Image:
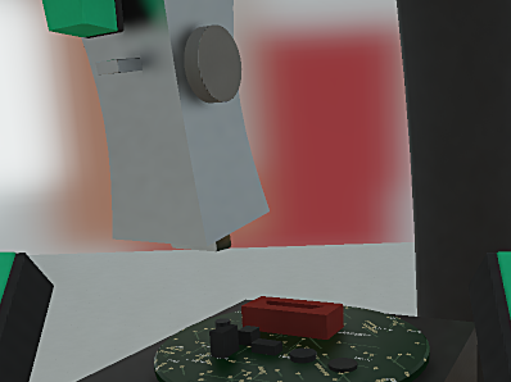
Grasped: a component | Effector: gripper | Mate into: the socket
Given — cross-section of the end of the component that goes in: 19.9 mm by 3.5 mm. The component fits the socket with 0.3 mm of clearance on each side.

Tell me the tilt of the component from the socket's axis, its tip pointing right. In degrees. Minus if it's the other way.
4.4
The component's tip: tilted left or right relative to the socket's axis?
Right
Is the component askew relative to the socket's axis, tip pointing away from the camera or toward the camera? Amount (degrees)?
Away, 8.5 deg
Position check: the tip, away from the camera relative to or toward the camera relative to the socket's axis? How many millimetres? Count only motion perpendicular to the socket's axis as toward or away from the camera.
Toward, 15.9 mm
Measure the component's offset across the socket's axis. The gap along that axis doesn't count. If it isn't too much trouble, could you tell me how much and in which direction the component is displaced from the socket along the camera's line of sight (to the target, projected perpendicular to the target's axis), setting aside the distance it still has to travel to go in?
15.9 mm toward the camera
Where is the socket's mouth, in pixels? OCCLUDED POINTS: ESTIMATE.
[291, 304]
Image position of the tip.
[197, 247]
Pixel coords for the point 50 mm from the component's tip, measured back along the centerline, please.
[163, 53]
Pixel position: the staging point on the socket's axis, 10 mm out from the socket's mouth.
[290, 273]
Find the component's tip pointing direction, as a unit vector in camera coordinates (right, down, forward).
[0.10, 0.94, 0.33]
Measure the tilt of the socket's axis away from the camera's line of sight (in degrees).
73.8 deg
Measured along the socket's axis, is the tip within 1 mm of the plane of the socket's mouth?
No
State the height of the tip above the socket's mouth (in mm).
22.6 mm
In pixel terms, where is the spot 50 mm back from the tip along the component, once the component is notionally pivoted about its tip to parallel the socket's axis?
[182, 55]
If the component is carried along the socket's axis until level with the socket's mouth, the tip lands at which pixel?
[204, 327]
